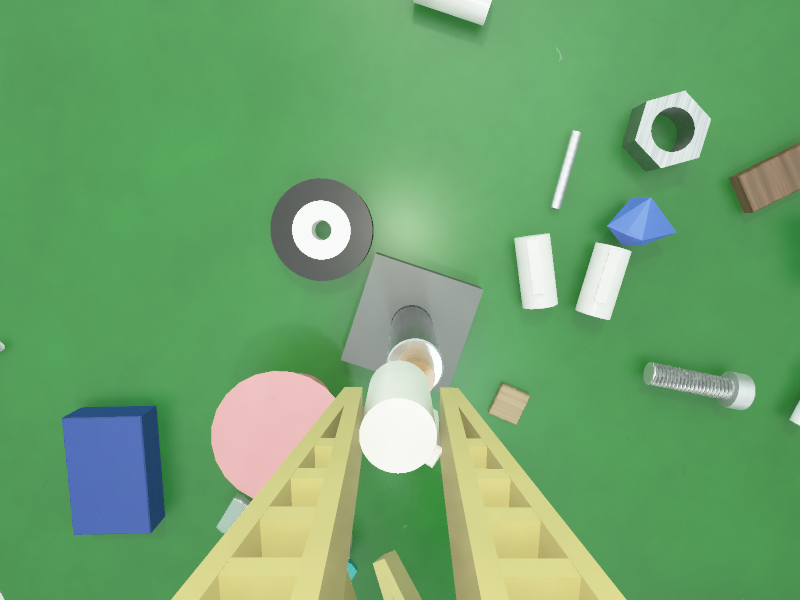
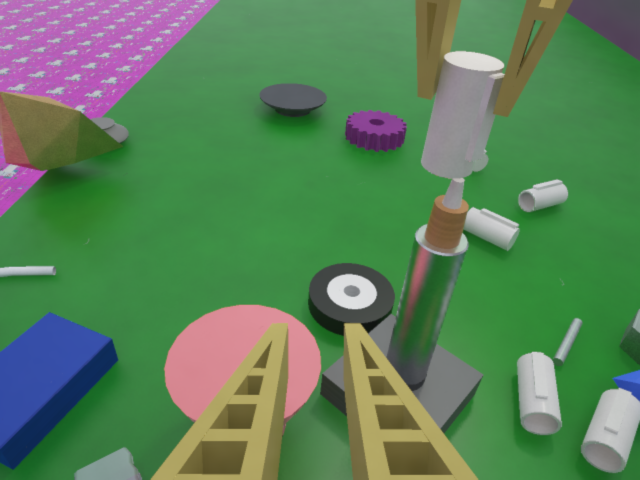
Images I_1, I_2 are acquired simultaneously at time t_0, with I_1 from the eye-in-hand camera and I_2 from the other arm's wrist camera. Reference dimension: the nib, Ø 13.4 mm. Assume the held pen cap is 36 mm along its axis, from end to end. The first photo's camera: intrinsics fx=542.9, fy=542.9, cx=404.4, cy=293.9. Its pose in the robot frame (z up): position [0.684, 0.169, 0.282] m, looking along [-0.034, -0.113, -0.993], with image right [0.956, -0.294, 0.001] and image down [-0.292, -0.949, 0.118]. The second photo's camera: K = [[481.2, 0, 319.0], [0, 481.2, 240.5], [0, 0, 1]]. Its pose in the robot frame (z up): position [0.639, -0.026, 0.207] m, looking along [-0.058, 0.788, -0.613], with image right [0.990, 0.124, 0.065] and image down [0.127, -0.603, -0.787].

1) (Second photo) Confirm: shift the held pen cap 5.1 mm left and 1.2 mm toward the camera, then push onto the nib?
No. That move goes the wrong way. Shift the held pen cap 5.1 mm right and 1.2 mm toward the camera. Then slide it straight on.
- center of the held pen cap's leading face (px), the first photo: (399, 389)
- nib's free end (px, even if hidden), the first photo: (416, 388)
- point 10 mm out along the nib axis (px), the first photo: (417, 399)
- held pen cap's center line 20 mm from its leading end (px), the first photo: (398, 412)
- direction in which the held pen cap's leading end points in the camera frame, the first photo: [0.00, -0.12, 0.99]
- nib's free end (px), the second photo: (458, 179)
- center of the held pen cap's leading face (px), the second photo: (446, 166)
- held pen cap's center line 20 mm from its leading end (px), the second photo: (460, 110)
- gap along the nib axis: 3.4 mm
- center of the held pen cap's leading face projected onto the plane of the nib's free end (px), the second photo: (444, 174)
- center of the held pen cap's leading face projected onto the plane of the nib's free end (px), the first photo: (399, 386)
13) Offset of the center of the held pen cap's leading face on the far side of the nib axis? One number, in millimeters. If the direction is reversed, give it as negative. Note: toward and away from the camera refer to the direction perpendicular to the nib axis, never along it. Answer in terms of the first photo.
-0.9
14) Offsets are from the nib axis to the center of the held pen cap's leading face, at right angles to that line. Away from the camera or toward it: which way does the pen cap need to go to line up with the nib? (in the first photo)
away
